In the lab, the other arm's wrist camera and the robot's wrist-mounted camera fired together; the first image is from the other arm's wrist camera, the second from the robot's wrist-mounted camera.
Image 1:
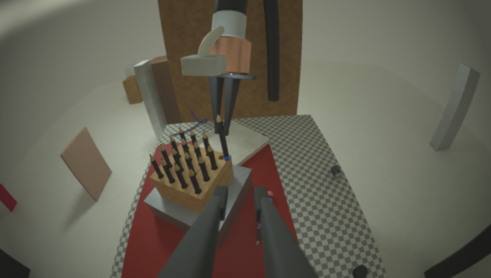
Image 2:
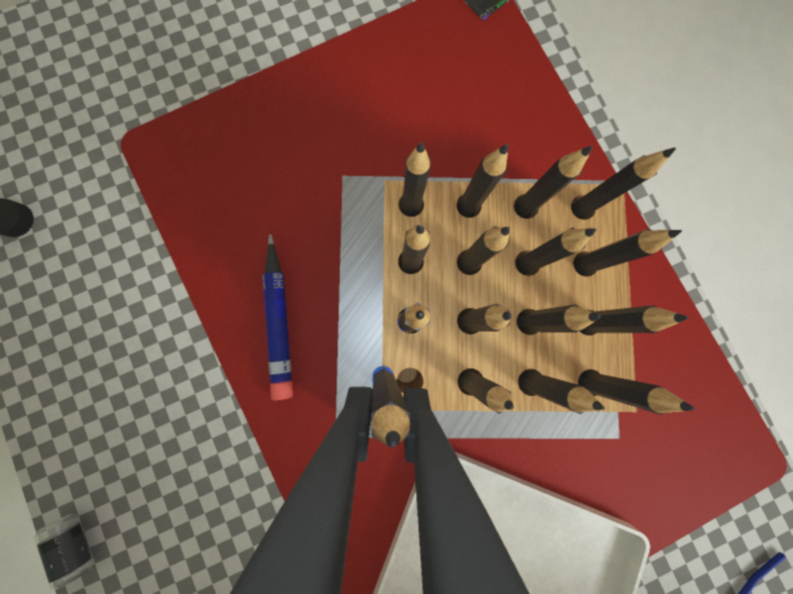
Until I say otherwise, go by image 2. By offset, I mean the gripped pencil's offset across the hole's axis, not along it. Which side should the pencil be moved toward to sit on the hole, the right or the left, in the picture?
right
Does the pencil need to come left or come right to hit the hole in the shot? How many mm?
Right, 12 mm
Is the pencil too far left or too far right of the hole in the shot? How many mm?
Left, 12 mm
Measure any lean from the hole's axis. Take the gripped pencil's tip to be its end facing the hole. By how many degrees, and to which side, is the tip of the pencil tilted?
2° to the left
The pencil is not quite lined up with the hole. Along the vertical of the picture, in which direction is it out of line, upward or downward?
Upward
